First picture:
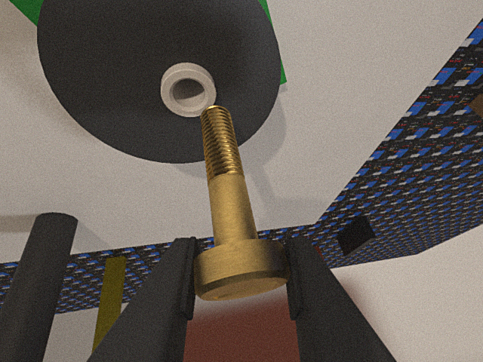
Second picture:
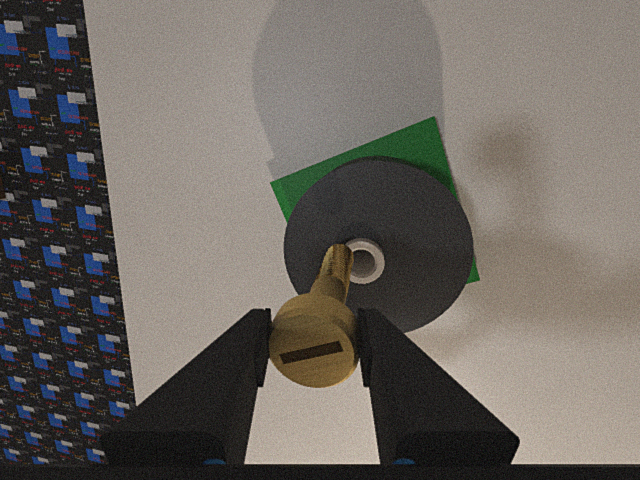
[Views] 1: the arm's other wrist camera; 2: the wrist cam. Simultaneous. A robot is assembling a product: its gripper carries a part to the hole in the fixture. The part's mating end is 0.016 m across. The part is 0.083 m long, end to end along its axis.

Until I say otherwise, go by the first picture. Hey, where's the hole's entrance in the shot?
(189, 95)
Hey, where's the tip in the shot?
(215, 117)
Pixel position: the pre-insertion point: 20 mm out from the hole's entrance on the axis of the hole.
(191, 121)
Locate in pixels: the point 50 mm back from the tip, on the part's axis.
(229, 199)
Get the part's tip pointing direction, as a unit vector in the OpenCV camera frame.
[-0.17, -0.81, 0.57]
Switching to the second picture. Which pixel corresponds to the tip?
(340, 256)
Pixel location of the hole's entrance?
(361, 263)
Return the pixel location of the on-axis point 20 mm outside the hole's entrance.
(359, 277)
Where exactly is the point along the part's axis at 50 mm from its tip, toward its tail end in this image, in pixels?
(326, 300)
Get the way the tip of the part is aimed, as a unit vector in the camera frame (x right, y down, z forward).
[0.17, -0.31, 0.93]
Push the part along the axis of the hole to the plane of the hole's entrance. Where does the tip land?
(341, 250)
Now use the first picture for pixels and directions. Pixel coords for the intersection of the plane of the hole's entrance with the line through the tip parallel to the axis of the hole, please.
(213, 105)
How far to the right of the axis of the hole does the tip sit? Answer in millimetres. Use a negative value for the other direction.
+11.9
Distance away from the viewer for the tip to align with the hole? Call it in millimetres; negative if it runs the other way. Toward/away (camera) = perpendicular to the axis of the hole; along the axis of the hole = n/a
-7.0
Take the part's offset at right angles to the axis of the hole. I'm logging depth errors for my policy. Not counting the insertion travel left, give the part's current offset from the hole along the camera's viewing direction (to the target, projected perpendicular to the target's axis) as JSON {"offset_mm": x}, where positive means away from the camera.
{"offset_mm": 7.0}
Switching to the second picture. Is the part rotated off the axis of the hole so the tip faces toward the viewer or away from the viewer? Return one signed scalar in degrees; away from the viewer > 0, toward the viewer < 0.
0
